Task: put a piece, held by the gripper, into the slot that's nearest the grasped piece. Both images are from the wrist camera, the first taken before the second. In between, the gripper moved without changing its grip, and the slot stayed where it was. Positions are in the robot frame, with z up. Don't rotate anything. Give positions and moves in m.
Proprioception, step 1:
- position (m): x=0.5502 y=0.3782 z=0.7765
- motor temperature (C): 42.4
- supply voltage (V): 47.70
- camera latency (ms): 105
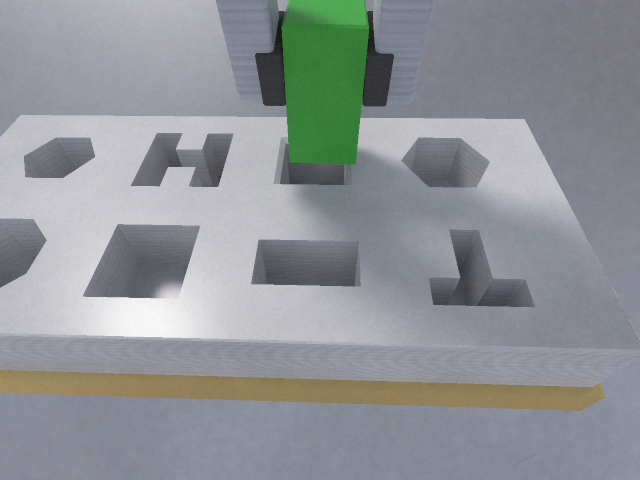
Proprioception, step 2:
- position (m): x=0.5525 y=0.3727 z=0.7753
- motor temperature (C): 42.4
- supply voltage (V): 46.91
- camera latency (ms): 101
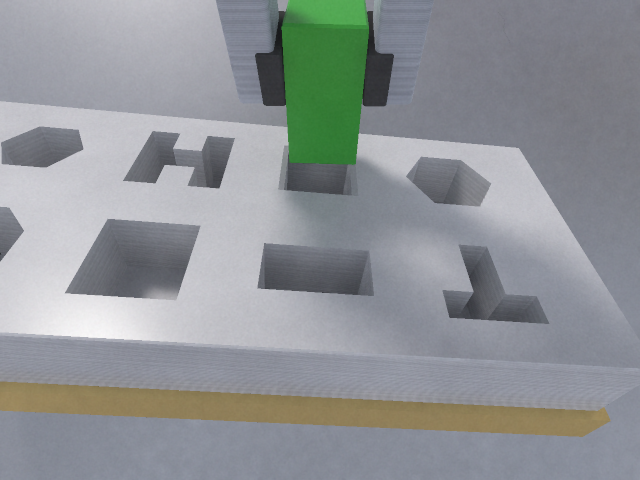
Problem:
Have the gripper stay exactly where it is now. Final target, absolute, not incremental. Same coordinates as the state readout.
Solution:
x=0.5525 y=0.3727 z=0.7753

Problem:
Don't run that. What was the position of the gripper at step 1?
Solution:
x=0.5502 y=0.3782 z=0.7765
